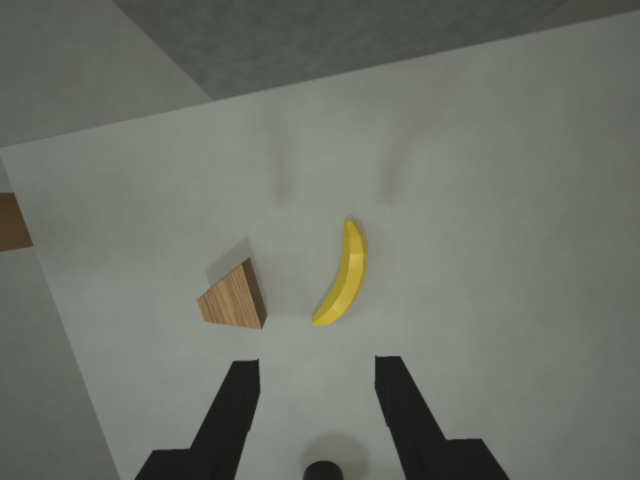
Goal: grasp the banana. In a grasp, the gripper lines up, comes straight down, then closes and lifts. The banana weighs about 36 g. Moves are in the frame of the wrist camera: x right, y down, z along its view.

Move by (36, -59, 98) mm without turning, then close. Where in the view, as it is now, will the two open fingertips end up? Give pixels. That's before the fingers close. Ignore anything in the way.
(323, 257) and (393, 255)

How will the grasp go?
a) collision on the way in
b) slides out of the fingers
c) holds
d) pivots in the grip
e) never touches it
e

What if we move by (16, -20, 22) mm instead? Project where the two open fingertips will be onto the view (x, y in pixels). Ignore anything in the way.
(292, 326) and (392, 323)

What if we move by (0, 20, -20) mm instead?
(250, 438) and (383, 433)

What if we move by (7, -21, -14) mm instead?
(267, 346) and (394, 342)
